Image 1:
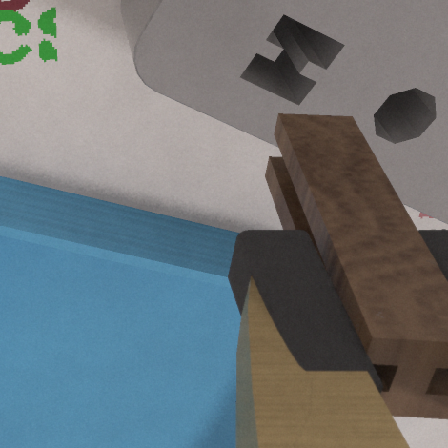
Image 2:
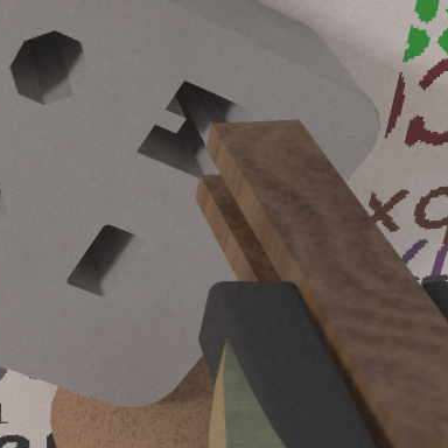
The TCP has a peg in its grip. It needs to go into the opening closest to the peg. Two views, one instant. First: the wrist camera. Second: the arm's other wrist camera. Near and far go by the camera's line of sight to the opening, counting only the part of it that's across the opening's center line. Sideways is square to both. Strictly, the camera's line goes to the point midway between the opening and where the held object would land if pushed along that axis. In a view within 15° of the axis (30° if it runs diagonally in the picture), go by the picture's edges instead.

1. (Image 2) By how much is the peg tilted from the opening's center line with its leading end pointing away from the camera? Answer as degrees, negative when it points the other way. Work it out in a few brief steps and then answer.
If it were straight, the peg would be seen about 35° from end-on
It's seen about 39° from end-on
Its back end leans 39 - 35 = 4° away from the camera, so its leading end points toward the camera
Final answer: -4

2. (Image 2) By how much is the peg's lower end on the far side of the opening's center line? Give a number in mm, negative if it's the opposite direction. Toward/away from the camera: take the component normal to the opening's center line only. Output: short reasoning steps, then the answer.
Image 2: leading end at (245, 160), opening at (196, 132)
Image 1: leading end at (307, 147), opening at (291, 61)
Let g be the gap along the axis, d the offset away from image 2's camera, and s the offset to the right in image 2
s ≈ 4.2 mm
In image 2 it looks 6.1 mm out along the axis: 0.54 g + 0.84 d - 0.02 s = 6.1
In image 1 it looks 13.2 mm out along the axis: 0.5 g - 0.86 d - 0.08 s = 13.2
Solving: g = 18.9 mm, d = -4.8 mm
Final answer: -4.8

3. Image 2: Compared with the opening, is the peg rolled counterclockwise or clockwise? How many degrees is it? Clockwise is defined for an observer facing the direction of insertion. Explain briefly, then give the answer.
Across its leading end, its midline runs from (203, 162) to (288, 158)
Matched to the opening, that would run from (210, 145) to (280, 173)
So it's rolled about 25° counterclockwise
Final answer: counterclockwise, 25°

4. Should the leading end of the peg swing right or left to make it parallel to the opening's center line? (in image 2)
right
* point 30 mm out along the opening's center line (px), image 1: (343, 147)
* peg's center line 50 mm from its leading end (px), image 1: (400, 353)
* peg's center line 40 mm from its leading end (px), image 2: (375, 369)
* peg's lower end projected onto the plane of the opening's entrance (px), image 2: (210, 93)
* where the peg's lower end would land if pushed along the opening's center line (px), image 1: (278, 94)
